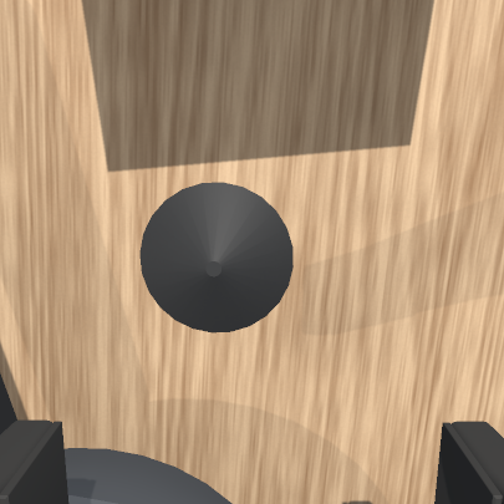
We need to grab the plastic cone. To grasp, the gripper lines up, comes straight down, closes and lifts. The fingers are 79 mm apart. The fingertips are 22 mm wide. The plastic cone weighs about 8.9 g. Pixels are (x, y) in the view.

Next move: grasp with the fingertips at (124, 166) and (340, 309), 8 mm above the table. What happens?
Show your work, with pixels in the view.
Way in: clear.
The fingers overlap it by 6 mm from their tips.
They meet a corner or a slope.
That's too steep for friction to hold.
Answer: It slips out of the fingers as they lift.
